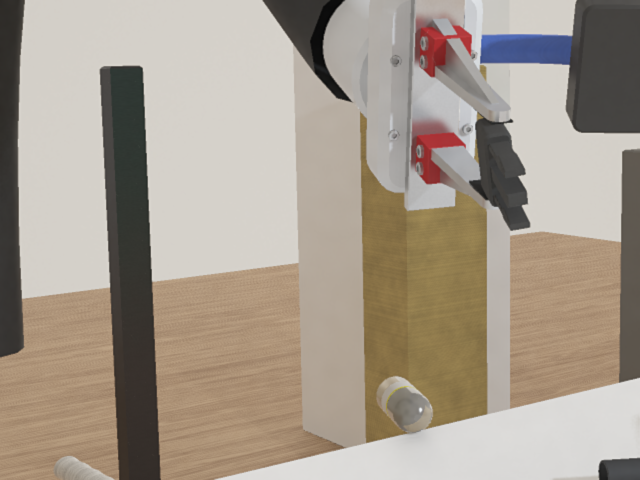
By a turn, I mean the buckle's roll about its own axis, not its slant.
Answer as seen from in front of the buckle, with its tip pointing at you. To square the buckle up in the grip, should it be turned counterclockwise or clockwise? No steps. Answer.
Clockwise
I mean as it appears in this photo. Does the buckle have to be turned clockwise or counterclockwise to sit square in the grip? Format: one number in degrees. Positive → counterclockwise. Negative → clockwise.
-9
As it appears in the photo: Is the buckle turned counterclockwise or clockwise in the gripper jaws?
Counterclockwise
